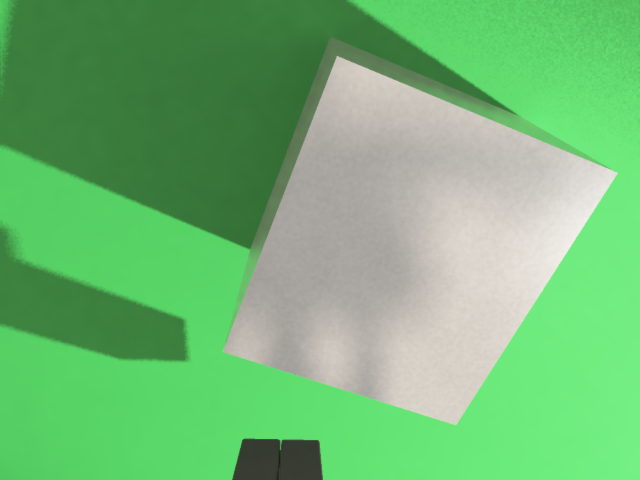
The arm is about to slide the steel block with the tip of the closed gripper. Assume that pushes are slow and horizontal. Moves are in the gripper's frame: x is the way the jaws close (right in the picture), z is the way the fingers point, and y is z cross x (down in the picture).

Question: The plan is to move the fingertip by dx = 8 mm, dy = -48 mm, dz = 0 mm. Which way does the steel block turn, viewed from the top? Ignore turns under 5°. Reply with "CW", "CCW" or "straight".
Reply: CW
